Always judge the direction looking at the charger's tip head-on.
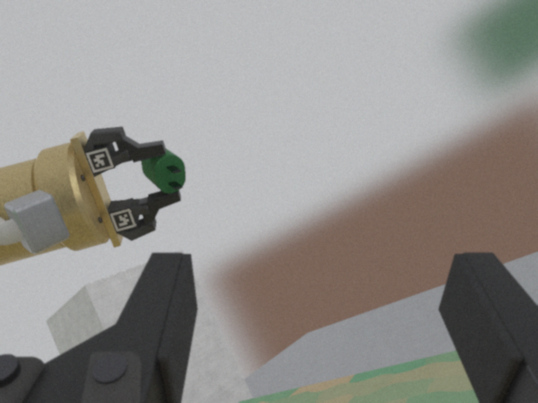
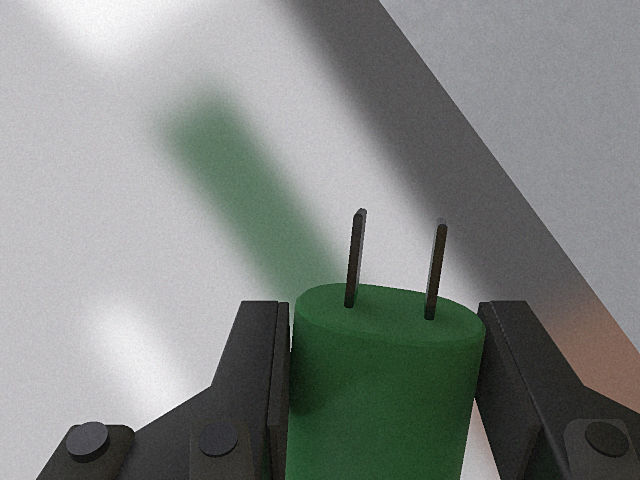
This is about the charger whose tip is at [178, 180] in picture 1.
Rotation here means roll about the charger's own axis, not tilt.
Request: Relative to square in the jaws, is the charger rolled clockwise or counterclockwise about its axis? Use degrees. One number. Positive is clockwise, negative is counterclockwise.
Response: 10.8
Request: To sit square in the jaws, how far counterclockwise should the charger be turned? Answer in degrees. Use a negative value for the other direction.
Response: 10.8
